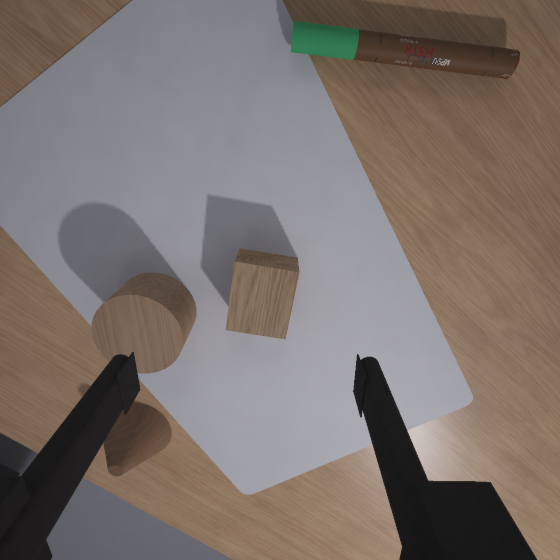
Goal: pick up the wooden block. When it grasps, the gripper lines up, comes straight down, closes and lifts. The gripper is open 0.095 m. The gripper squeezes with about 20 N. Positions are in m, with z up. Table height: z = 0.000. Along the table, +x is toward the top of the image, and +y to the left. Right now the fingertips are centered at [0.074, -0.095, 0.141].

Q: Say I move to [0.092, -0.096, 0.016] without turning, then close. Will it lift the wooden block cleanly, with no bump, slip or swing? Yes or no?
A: No

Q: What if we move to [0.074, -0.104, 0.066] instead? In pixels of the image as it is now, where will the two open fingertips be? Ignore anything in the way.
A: [196, 297] and [346, 298]

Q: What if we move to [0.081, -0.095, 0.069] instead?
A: [180, 289] and [333, 290]
